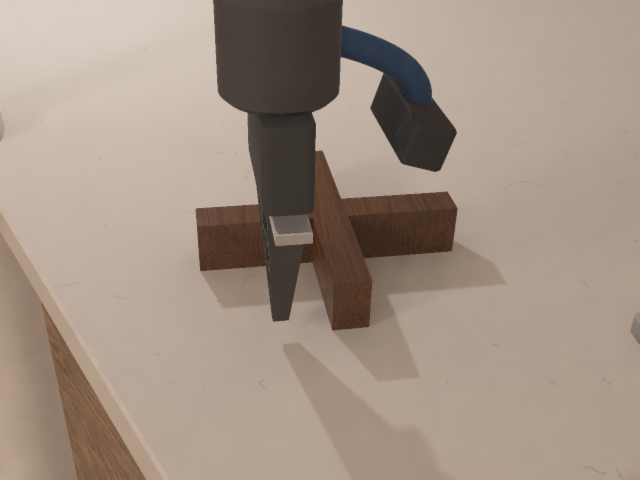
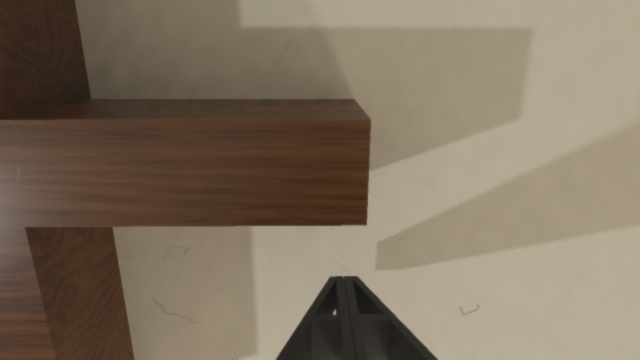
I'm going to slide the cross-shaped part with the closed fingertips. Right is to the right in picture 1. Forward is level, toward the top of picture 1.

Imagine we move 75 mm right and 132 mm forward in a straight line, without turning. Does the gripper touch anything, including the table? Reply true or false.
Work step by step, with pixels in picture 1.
Path of the gripper's tip: (280, 316) to (396, 199)
Height above the table: 11 mm to 11 mm
After 37 mm, a finger hits the cross-shaped part at (324, 253).
Answer: true
